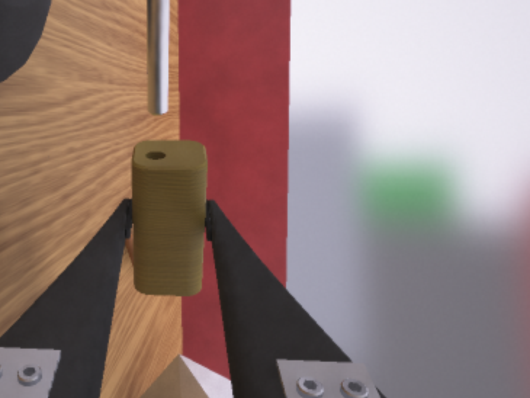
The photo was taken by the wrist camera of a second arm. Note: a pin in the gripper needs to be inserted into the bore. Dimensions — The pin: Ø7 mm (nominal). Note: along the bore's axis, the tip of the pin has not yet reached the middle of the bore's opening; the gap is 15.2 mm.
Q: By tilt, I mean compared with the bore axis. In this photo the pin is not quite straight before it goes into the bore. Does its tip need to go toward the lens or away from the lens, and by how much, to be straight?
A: Toward the lens, 6°

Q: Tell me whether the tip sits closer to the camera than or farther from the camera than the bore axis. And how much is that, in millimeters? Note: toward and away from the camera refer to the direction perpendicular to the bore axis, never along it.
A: farther, 1.6 mm

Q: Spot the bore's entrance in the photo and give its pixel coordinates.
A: [155, 155]

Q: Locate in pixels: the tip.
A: [157, 112]

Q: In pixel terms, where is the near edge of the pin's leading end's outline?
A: [157, 115]

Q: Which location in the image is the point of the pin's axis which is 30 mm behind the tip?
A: [157, 23]

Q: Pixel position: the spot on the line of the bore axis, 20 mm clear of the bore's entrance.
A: [155, 100]

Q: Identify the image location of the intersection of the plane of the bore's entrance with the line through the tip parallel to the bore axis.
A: [157, 153]

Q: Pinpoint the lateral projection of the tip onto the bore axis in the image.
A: [155, 113]

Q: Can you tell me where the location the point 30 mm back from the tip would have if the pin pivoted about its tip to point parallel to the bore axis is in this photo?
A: [157, 21]
